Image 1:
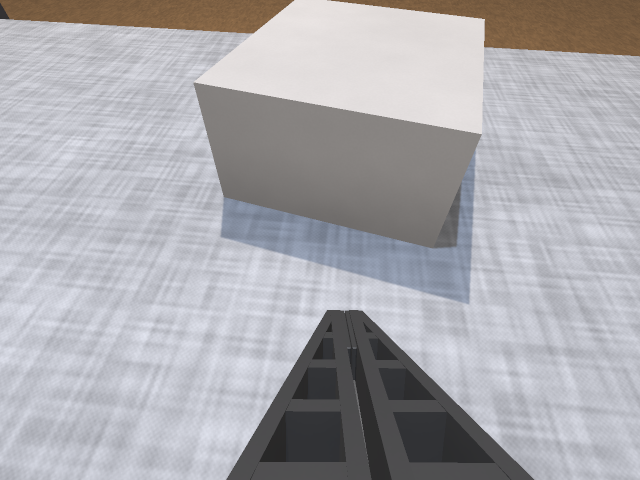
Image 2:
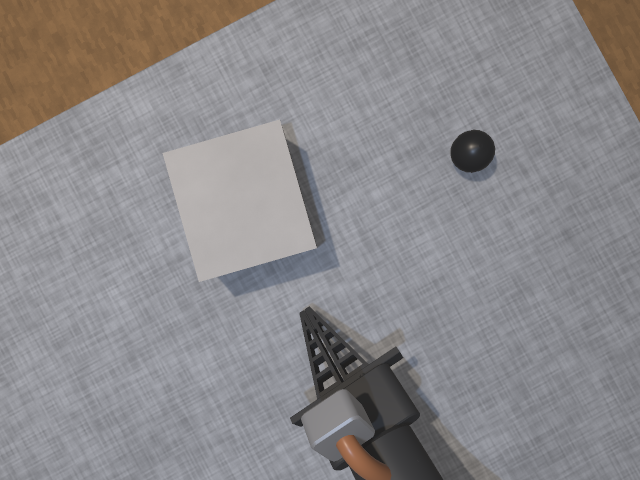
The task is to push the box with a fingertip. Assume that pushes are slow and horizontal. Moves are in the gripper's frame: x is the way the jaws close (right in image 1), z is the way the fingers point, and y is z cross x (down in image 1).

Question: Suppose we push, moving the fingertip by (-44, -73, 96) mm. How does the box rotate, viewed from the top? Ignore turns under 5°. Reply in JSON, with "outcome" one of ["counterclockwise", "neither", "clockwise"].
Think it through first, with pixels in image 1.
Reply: The push goes from (344, 323) to (257, 127).
In image 1, it goes mostly up.
The center of mass is at (356, 106). Projected to the push's height, it's at (354, 130).
The push's line passes left of the center of mass.
Pushing up, left of the center of mass, turns it clockwise.
Answer: {"outcome": "clockwise"}
